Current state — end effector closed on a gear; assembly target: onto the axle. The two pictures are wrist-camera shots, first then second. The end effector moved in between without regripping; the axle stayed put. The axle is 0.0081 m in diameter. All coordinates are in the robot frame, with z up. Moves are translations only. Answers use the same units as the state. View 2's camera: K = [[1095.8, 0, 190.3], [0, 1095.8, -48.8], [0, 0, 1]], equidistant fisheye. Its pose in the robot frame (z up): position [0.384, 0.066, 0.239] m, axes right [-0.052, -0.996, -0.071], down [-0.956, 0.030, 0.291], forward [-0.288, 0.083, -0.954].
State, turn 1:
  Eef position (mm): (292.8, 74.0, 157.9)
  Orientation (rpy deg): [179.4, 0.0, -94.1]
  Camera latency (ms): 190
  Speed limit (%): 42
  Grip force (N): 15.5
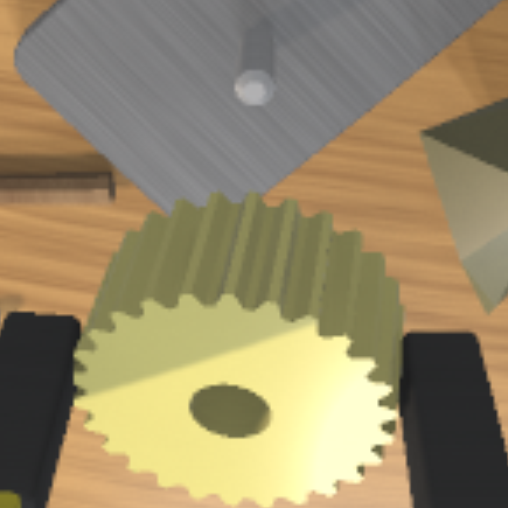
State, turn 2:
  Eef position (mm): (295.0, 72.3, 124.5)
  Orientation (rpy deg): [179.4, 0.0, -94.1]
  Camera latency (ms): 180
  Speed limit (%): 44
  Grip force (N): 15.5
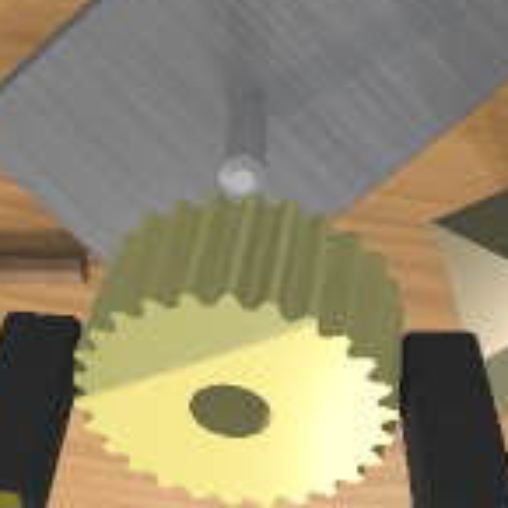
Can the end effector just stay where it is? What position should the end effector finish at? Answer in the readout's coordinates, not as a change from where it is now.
(295.0, 72.3, 124.5)

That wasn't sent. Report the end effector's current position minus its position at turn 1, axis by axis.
(2.2, -1.7, -33.4)
